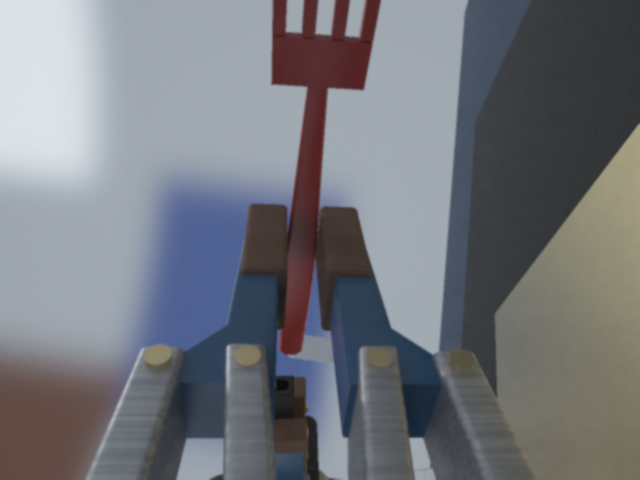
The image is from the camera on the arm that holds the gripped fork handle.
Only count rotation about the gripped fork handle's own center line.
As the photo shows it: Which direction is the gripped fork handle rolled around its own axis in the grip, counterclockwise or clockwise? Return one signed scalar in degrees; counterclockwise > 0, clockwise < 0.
0
